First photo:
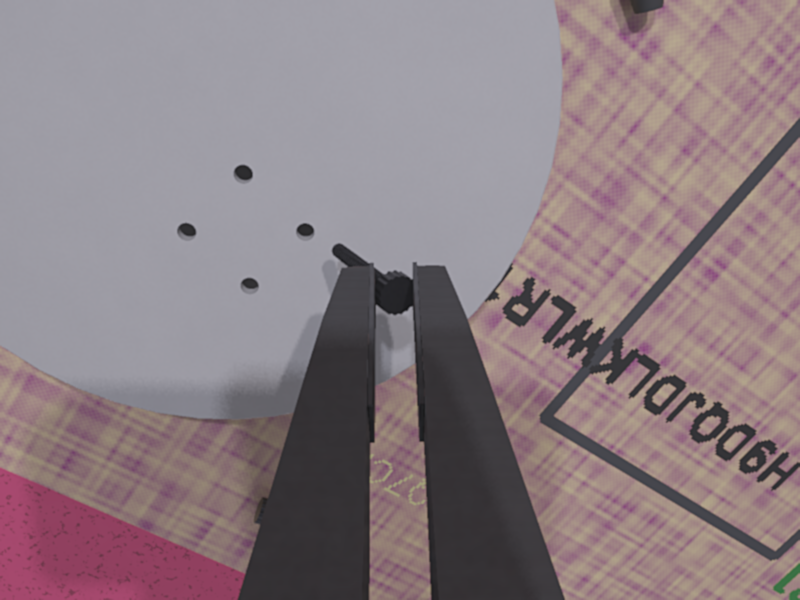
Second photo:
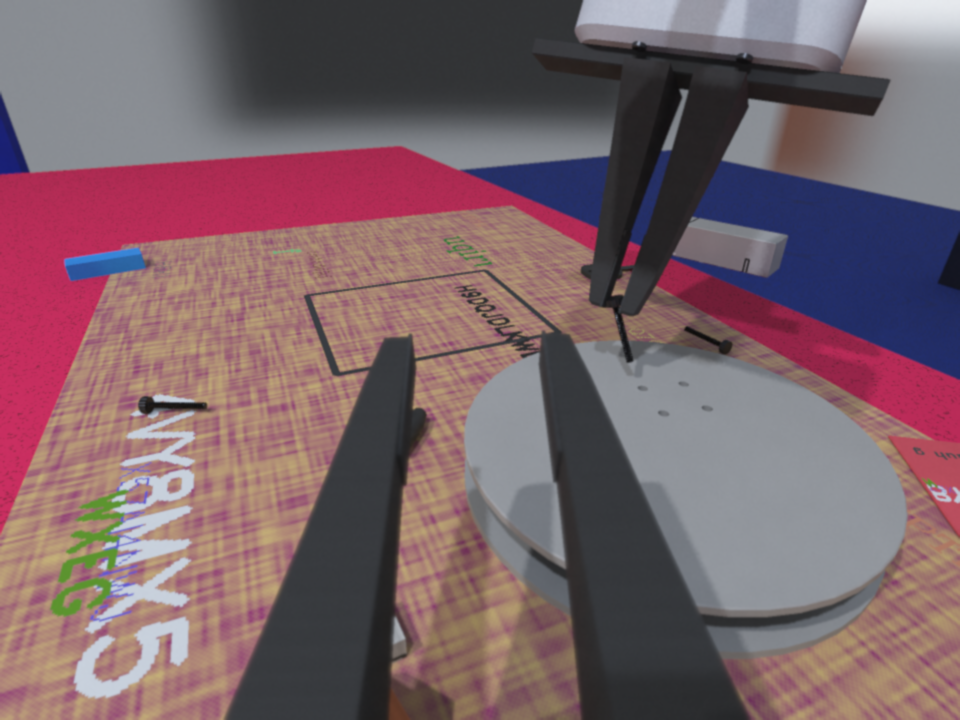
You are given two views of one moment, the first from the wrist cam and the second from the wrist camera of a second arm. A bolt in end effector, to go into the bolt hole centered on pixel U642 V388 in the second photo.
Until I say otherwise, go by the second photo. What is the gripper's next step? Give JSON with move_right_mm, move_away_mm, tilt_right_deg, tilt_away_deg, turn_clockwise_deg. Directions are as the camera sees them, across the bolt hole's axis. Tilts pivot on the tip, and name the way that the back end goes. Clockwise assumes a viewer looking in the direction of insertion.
{"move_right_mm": 6.2, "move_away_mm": -2.6, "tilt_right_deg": 21, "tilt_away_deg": -6, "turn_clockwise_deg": 0}
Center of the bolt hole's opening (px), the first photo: (305, 232)
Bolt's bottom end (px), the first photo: (338, 249)
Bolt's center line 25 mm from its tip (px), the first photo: (396, 293)
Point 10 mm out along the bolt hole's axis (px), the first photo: (304, 247)
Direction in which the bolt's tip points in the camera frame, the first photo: [-0.46, -0.35, 0.82]
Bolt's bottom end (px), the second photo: (630, 361)
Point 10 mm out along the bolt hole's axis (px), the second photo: (646, 365)
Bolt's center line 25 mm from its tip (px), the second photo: (614, 300)
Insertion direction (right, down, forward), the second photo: [-0.01, 0.87, 0.49]
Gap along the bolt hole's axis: 9.3 mm
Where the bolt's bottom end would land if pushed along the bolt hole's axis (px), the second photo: (626, 382)
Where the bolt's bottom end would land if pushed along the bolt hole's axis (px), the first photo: (337, 235)
